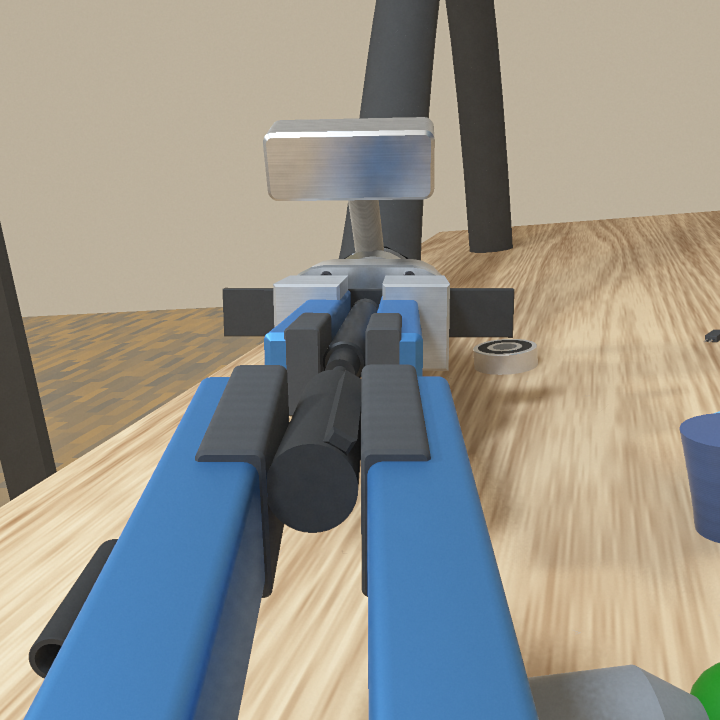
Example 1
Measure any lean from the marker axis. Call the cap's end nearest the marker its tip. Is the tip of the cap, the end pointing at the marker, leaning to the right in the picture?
No

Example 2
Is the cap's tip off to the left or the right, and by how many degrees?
The left, 1.8°

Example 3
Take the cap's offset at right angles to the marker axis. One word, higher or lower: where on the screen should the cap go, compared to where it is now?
lower

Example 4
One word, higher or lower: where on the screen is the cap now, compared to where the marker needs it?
higher

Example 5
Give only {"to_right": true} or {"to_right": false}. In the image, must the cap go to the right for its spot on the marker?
{"to_right": false}

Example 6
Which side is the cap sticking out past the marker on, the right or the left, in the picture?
right
